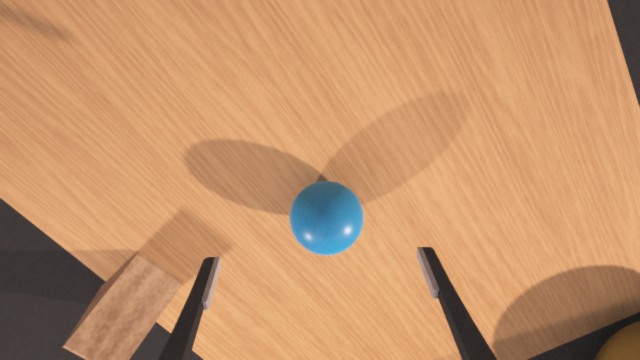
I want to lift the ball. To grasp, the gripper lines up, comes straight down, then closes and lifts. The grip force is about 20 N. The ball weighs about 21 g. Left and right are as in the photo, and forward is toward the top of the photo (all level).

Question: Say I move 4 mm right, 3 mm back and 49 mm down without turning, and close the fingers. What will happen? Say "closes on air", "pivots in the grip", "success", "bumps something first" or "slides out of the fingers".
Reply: closes on air

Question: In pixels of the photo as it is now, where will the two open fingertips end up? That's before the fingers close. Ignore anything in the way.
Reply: [249, 201] and [400, 194]

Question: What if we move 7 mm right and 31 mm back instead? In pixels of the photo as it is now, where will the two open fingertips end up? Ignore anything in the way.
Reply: [246, 317] and [425, 308]

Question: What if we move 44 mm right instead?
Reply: [336, 258] and [529, 248]

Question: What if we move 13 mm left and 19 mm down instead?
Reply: [199, 231] and [376, 223]

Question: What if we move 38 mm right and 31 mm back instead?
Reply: [320, 315] and [497, 307]
